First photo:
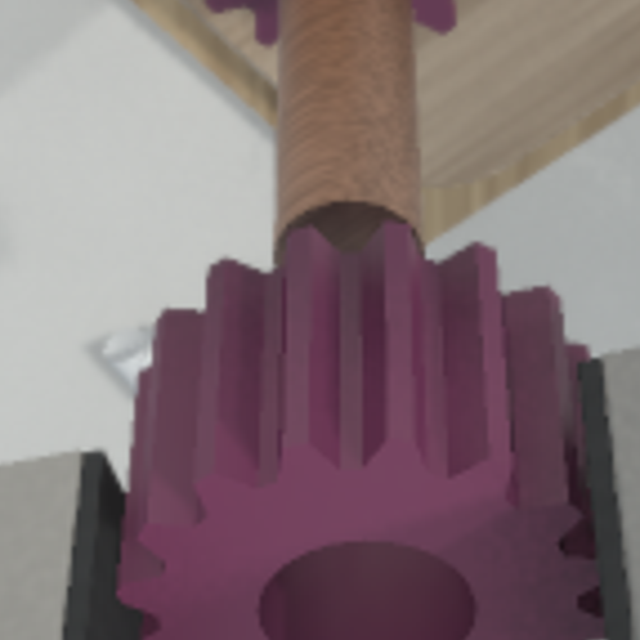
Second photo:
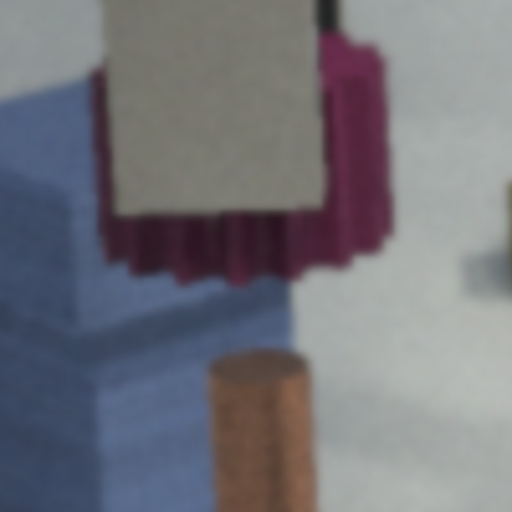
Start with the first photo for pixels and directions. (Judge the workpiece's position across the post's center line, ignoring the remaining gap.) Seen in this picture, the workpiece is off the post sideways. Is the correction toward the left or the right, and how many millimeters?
Toward the left, 0.7 mm

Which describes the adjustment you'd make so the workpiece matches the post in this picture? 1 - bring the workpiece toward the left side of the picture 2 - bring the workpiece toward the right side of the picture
1

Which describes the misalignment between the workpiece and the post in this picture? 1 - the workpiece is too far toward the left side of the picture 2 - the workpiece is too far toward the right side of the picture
2
